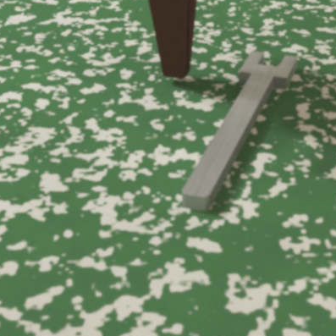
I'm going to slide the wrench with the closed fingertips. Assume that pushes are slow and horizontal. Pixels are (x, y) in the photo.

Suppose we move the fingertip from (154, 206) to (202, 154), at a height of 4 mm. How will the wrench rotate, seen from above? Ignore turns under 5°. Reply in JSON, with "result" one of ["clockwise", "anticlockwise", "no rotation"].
{"result": "no rotation"}
